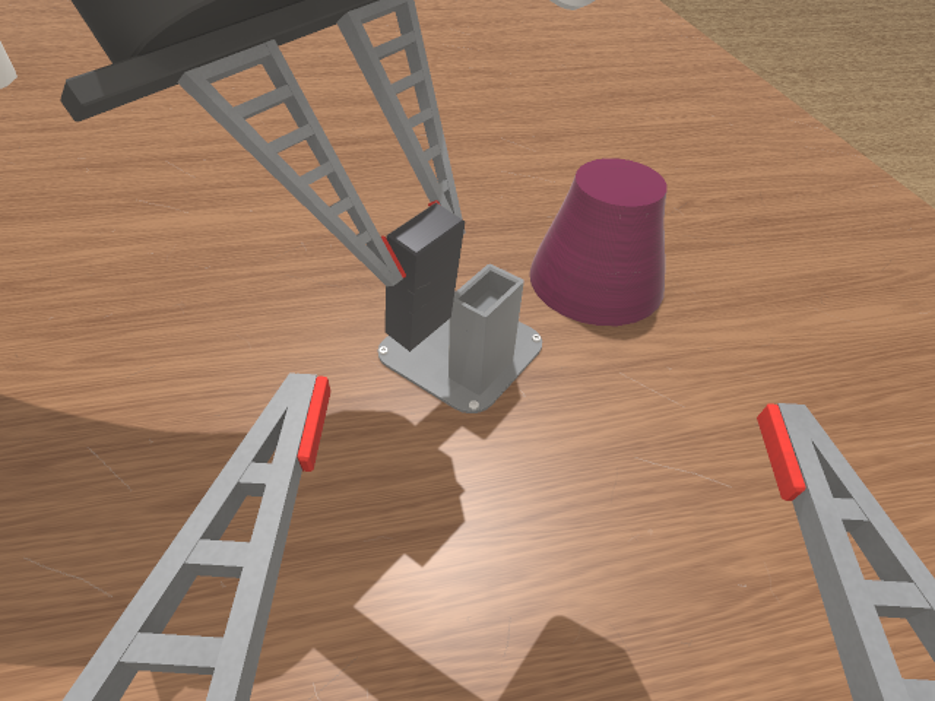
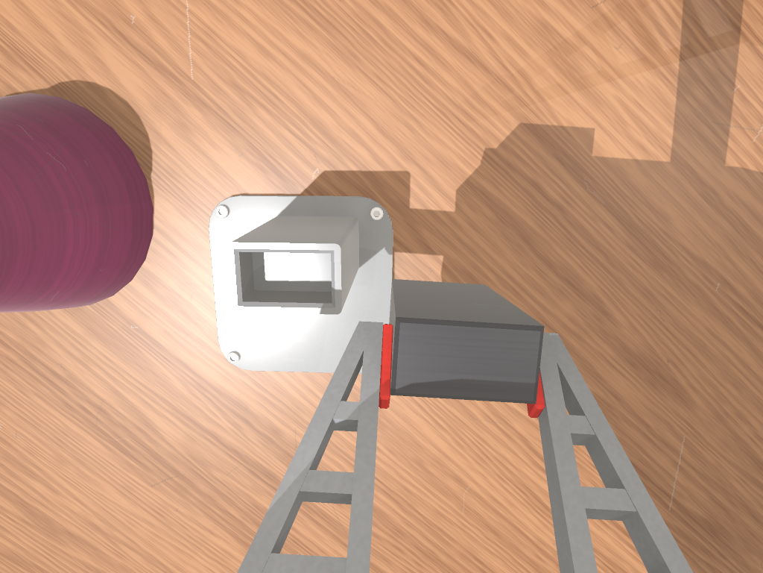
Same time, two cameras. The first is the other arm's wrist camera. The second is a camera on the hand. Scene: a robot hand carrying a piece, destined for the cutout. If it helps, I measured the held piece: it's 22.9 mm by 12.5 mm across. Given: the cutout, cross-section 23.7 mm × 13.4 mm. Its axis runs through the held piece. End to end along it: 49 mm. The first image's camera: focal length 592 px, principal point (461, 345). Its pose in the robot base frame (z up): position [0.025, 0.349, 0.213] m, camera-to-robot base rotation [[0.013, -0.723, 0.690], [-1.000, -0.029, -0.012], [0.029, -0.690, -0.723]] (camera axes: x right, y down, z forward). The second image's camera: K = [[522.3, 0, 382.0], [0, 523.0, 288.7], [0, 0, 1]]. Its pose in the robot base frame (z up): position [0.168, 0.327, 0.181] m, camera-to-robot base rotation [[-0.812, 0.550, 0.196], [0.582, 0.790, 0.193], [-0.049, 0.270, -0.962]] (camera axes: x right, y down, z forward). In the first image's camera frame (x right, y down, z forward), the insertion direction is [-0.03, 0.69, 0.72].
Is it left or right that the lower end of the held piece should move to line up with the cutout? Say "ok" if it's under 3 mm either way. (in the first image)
Right

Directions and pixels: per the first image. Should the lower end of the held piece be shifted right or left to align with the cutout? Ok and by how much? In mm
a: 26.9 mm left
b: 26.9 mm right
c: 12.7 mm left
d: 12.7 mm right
b

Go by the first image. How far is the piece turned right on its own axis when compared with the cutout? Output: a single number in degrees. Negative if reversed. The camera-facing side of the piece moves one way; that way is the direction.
-3

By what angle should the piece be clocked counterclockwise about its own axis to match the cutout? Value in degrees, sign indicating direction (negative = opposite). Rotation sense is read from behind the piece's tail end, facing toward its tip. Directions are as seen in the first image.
3

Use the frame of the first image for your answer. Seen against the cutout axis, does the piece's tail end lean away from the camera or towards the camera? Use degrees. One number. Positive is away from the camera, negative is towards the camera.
-6

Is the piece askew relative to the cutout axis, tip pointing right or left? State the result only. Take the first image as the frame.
Left

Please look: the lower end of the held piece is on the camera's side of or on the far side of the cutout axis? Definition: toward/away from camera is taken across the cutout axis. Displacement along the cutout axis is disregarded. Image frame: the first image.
Camera's side
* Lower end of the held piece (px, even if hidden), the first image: (418, 326)
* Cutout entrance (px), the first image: (487, 289)
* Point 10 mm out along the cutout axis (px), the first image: (489, 270)
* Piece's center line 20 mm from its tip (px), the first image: (421, 290)
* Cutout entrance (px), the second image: (285, 278)
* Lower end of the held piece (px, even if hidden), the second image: (436, 306)
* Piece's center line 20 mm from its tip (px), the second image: (445, 323)
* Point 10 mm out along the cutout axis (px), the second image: (275, 289)
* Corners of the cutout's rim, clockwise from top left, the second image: (237, 252), (330, 254), (331, 304), (241, 302)
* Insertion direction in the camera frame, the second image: [0.05, -0.27, 0.96]
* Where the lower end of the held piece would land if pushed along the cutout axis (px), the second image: (435, 300)
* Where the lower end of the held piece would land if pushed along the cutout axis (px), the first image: (418, 335)

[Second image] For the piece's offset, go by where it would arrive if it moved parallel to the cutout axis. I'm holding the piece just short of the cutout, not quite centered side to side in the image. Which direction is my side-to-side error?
Rightward.

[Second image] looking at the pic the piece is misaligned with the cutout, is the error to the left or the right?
to the right
